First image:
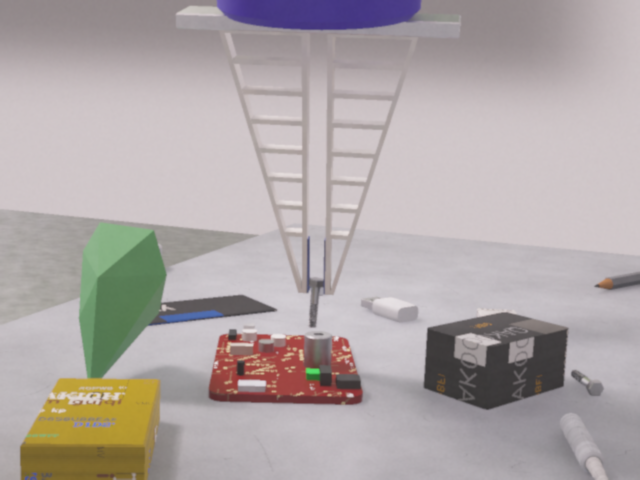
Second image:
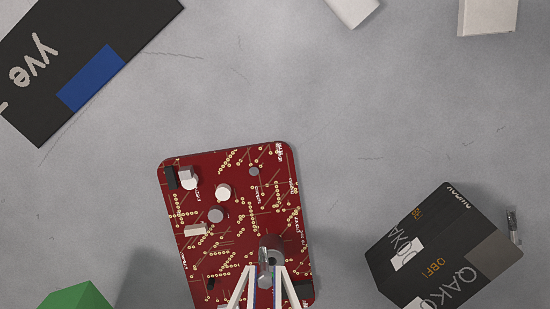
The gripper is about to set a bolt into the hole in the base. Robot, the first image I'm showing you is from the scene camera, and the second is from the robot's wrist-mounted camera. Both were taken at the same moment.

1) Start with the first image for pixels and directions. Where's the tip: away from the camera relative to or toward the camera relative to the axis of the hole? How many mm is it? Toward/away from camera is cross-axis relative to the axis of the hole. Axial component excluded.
Away, 7.3 mm
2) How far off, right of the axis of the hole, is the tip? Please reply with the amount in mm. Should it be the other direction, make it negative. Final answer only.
-2.9
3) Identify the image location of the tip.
(312, 326)
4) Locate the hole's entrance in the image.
(318, 334)
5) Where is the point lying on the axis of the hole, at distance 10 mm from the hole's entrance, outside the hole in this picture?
(319, 311)
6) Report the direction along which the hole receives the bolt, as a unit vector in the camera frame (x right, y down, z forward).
[-0.04, 0.99, 0.16]
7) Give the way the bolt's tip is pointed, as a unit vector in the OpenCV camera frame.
[-0.09, 0.97, 0.20]
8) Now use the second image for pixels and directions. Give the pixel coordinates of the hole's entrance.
(271, 261)
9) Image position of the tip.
(263, 249)
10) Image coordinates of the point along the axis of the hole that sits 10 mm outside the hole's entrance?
(271, 275)
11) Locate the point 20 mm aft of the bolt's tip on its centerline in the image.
(264, 280)
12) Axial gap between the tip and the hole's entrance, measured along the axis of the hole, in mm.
1.3 mm
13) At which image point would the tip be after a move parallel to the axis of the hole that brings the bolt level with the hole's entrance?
(263, 248)
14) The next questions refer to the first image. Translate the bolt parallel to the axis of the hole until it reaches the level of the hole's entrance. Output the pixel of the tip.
(311, 329)
